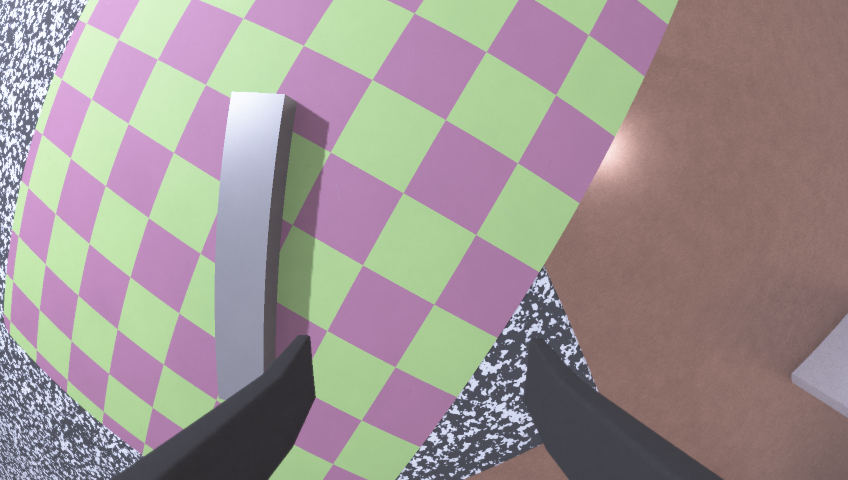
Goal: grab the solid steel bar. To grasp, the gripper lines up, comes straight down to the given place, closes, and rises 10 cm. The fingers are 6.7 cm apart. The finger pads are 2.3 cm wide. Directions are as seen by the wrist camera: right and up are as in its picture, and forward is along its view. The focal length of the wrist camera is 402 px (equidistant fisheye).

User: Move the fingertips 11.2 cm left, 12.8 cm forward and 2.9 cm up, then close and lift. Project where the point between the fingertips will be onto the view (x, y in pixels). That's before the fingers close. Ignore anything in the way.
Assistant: [251, 257]

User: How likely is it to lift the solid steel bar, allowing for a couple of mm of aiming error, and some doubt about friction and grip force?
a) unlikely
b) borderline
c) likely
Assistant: b
